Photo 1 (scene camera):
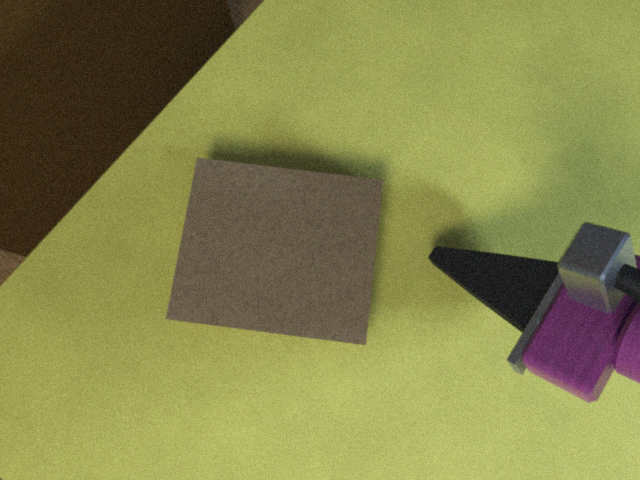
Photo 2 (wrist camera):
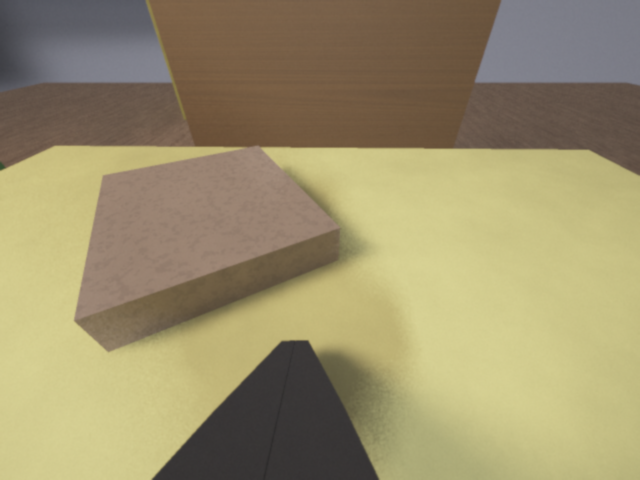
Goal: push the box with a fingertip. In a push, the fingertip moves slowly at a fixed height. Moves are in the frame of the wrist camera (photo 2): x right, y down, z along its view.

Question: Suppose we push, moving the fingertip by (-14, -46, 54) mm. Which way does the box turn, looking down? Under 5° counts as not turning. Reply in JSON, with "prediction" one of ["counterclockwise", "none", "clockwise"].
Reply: {"prediction": "counterclockwise"}
